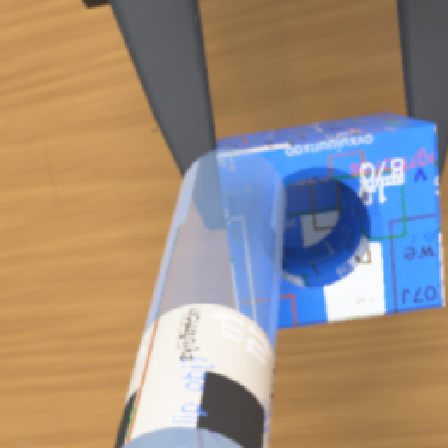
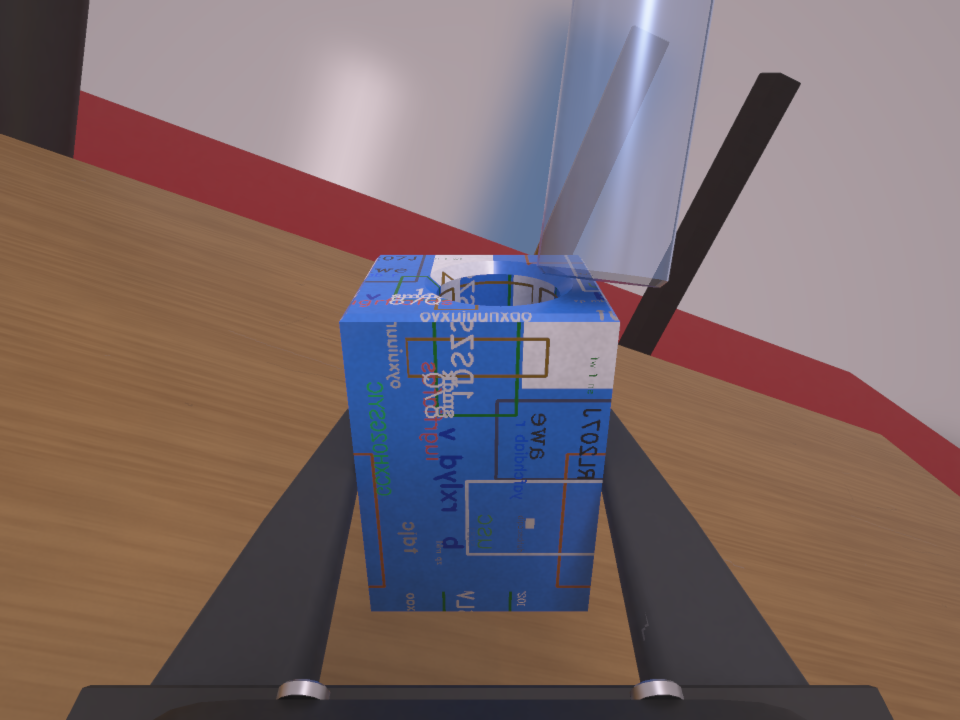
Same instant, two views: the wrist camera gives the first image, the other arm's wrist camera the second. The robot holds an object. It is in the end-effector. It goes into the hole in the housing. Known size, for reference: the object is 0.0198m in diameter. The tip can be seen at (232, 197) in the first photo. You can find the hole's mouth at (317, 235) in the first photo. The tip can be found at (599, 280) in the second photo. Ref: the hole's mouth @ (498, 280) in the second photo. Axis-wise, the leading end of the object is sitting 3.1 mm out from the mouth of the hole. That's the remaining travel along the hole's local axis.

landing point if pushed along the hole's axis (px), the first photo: (232, 195)
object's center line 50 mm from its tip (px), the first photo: (210, 340)
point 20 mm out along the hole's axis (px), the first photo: (328, 252)
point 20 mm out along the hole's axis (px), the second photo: (500, 157)
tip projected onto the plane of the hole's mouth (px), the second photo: (597, 299)
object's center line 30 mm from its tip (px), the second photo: (630, 74)
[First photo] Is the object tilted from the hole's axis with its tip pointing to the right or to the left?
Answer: right
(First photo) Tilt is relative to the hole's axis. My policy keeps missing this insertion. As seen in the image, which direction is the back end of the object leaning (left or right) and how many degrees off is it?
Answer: Left, 4 degrees
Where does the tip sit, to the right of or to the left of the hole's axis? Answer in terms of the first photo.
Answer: left
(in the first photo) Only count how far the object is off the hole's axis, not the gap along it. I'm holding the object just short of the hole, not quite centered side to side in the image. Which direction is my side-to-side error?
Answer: Leftward.
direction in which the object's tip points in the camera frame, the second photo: [-0.12, 0.98, 0.13]
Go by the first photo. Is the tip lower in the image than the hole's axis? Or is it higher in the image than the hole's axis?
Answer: higher
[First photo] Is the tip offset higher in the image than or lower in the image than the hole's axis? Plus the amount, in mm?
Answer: higher, 7 mm
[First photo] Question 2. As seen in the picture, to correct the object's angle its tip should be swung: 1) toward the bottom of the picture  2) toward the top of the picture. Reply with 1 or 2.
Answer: 1
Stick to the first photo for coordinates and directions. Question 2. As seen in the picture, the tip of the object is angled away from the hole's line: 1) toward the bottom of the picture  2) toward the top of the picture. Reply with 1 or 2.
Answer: 2
